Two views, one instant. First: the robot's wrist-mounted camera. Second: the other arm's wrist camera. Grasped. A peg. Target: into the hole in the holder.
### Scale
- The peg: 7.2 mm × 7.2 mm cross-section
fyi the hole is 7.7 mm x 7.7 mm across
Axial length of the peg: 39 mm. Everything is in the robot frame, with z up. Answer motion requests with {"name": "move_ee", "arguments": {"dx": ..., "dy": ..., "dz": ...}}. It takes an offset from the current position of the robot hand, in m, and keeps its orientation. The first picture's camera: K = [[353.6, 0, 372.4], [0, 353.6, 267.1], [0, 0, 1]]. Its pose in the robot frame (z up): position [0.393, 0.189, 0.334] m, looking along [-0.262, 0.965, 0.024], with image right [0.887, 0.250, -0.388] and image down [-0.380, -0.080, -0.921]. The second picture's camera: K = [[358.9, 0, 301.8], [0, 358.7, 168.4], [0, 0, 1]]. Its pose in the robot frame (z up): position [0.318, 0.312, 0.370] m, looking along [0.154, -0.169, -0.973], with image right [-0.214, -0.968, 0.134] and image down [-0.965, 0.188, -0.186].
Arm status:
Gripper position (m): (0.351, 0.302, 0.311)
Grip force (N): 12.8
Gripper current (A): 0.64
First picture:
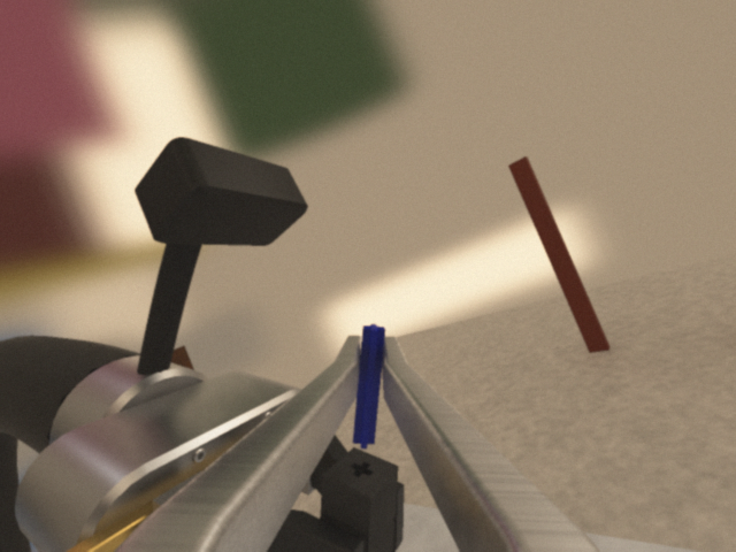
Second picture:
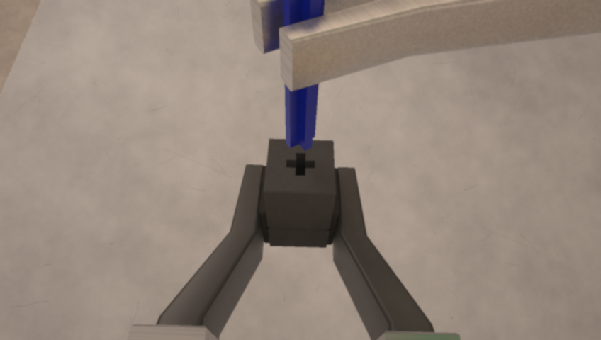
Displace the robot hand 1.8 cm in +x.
{"name": "move_ee", "arguments": {"dx": 0.018, "dy": 0.000, "dz": 0.000}}
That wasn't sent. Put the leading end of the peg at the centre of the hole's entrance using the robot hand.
{"name": "move_ee", "arguments": {"dx": -0.004, "dy": 0.000, "dz": -0.008}}
